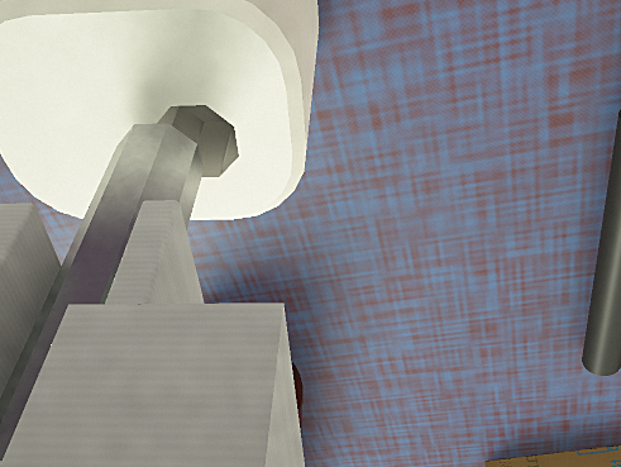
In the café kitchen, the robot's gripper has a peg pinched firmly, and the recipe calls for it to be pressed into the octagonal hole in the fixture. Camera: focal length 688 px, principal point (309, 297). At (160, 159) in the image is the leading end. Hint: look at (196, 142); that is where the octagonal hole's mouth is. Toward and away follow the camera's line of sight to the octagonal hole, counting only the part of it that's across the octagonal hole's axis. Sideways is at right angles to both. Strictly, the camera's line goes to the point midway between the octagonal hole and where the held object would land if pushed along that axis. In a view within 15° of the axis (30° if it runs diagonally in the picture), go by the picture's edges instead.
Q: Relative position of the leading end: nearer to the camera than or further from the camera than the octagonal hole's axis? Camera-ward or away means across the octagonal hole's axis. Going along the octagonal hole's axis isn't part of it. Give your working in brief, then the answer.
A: Leading end at (160, 159), octagonal hole at (196, 142)
Gap along the axis ≈ 3.6 mm
Pushed straight in, it lands at (166, 143)
Its miss has a component of 10.7 px further from the camera
Scale that way ≈ 6.88 px/mm
Offset = 10.7 / 6.88 = 1.6 mm
Final answer: Further
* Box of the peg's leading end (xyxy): [118, 123, 202, 193]
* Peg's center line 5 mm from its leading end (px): (151, 184)
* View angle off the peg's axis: 37°
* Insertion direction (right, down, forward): [0.05, -0.70, 0.71]
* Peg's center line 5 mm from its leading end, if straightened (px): (151, 184)
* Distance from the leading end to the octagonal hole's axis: 3.6 mm
